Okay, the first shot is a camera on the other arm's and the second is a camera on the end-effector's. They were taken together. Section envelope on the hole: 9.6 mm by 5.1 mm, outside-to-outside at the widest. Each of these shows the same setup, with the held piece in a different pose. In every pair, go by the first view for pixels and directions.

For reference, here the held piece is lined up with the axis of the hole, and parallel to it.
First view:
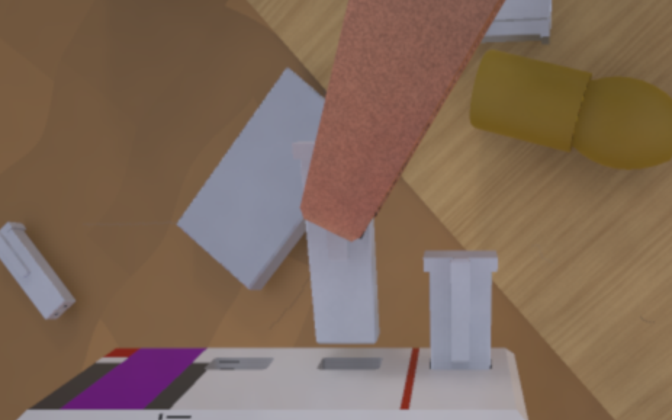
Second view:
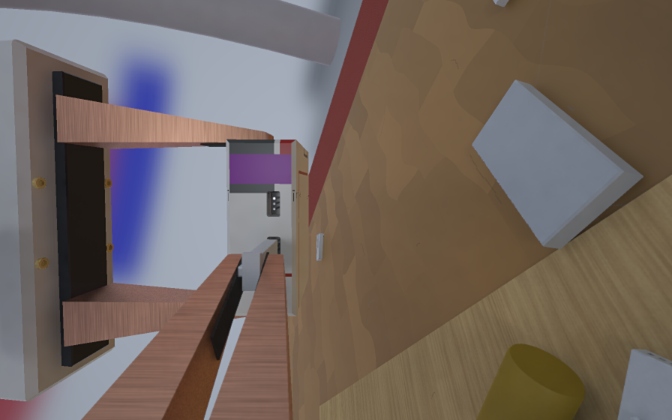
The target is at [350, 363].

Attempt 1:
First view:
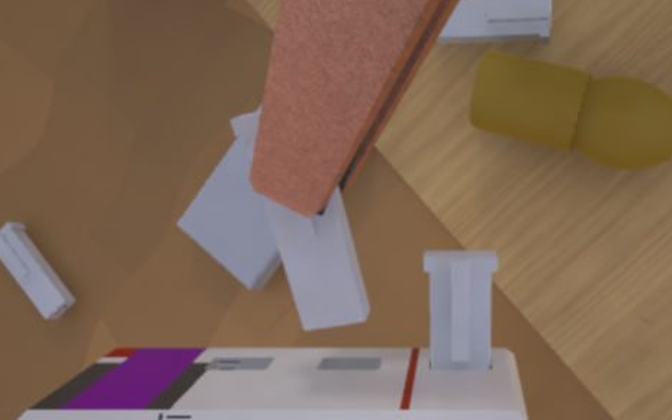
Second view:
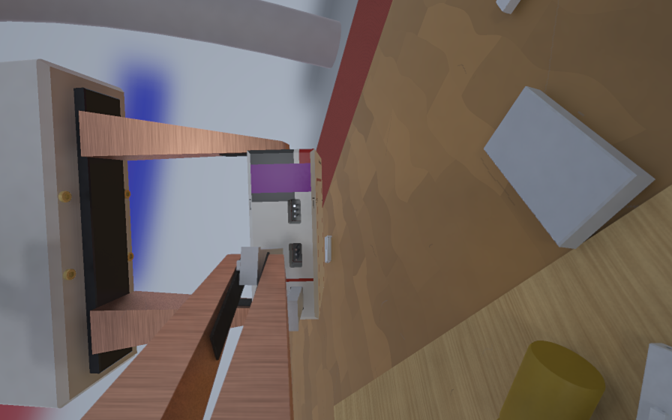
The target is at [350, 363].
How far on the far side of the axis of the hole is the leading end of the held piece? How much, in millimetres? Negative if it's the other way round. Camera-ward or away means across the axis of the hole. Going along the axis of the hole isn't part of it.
-5.5

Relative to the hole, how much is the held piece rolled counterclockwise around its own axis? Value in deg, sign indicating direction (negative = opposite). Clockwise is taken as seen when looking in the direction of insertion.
-2

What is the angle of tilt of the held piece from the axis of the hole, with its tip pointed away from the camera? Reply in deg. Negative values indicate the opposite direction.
3
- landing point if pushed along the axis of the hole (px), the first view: [342, 377]

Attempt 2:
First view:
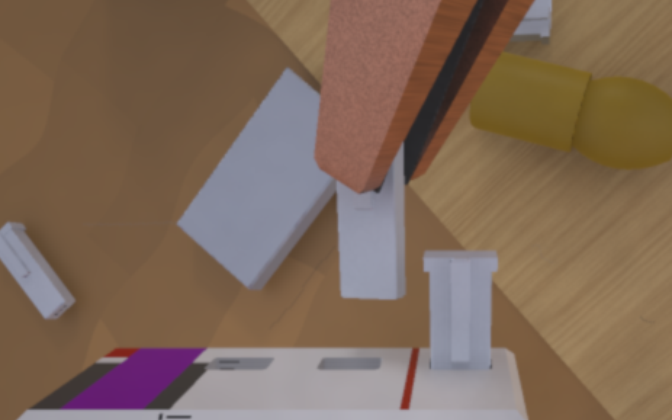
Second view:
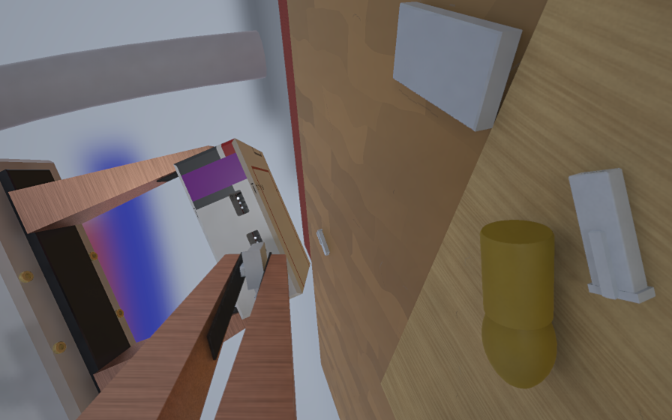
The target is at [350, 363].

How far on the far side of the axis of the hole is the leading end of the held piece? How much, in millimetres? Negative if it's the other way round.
1.6

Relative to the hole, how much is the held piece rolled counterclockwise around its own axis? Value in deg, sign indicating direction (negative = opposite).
-14

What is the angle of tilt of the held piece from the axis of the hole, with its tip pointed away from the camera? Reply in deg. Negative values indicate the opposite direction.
-9
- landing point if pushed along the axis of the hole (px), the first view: [376, 358]

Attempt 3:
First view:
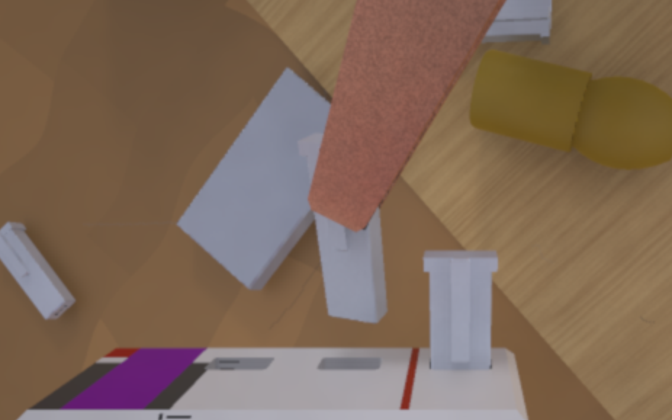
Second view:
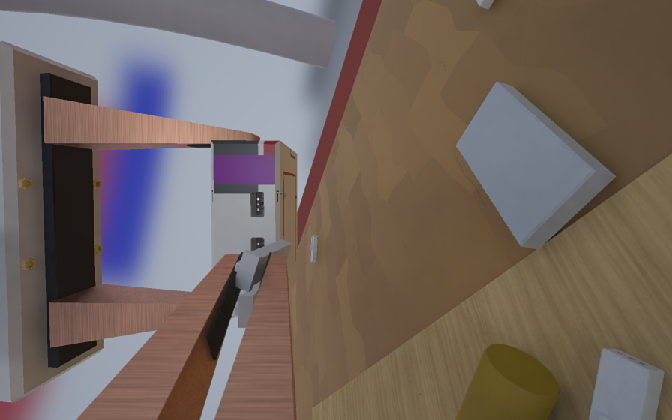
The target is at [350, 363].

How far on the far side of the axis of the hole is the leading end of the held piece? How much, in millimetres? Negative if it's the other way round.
10.3

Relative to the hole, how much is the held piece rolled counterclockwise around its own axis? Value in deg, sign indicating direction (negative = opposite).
-18

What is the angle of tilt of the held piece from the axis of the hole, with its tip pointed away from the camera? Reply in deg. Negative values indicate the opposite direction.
11
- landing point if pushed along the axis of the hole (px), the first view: [359, 340]
